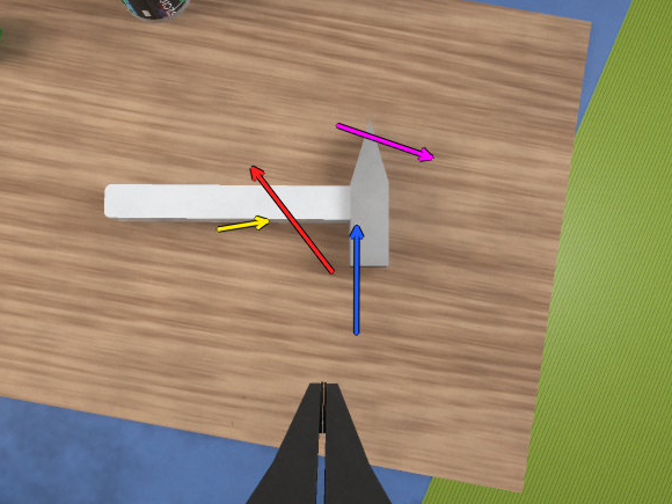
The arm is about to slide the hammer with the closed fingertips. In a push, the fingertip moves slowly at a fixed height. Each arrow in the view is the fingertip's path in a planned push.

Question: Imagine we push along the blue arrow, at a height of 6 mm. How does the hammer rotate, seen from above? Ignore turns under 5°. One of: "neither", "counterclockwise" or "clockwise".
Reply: neither
